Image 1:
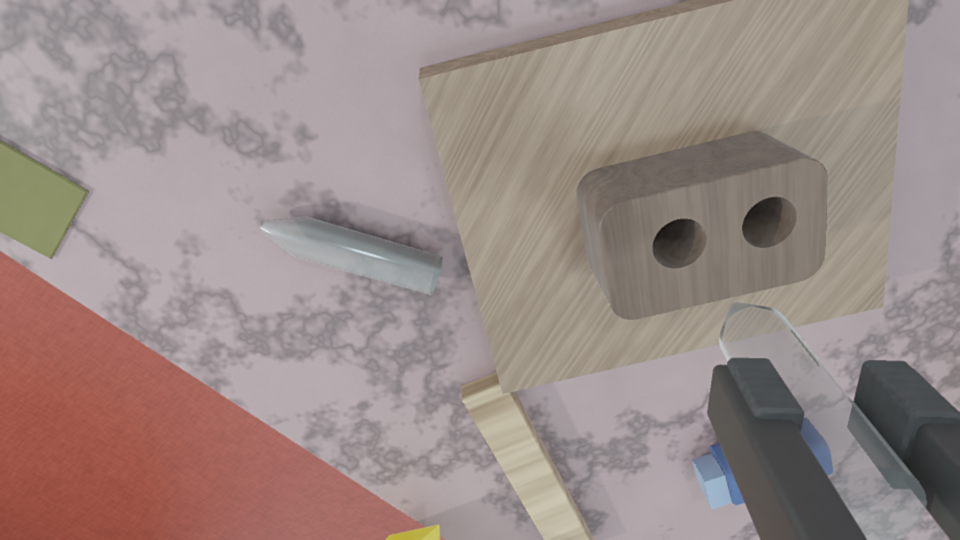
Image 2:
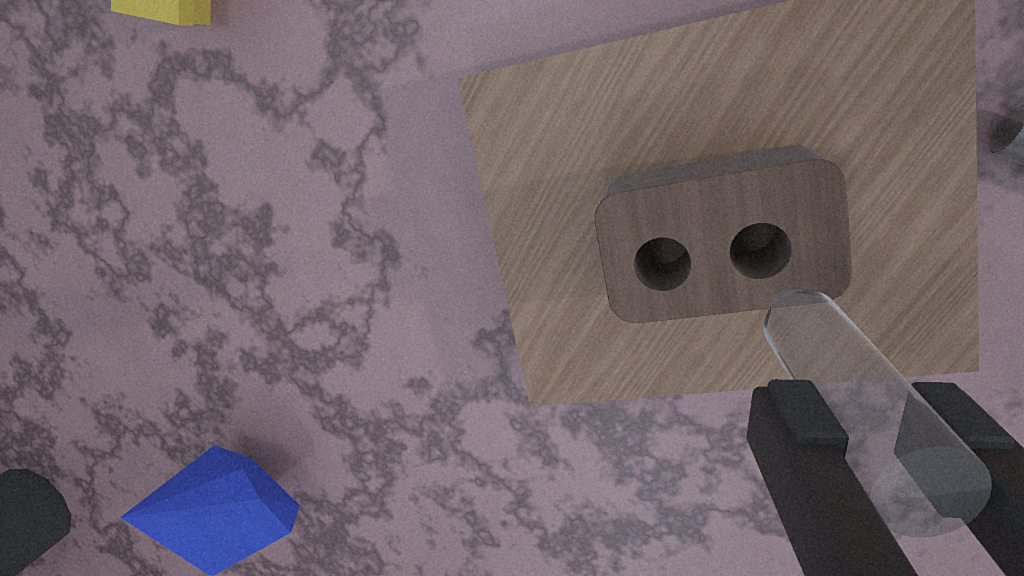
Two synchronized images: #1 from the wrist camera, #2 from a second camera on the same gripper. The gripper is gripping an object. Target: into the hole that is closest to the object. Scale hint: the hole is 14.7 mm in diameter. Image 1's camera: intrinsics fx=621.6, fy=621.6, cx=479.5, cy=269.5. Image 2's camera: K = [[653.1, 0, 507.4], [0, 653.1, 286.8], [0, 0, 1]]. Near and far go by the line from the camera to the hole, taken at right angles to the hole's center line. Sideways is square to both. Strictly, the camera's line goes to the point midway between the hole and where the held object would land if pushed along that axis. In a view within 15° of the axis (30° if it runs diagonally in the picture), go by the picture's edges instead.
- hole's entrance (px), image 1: (679, 243)
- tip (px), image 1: (736, 309)
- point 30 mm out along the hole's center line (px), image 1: (726, 298)
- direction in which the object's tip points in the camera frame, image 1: [0.08, -0.39, 0.92]
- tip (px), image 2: (781, 297)
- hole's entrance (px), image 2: (760, 251)
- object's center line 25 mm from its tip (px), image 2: (826, 357)
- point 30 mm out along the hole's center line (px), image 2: (778, 289)
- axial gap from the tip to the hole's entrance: 34.8 mm
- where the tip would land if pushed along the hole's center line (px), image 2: (760, 251)
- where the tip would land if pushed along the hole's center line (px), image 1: (679, 243)
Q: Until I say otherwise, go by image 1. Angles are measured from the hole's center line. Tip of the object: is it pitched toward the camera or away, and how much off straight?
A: Away, 9°
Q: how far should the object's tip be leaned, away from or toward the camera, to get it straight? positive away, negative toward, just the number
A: -9°
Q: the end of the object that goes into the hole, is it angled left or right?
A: right
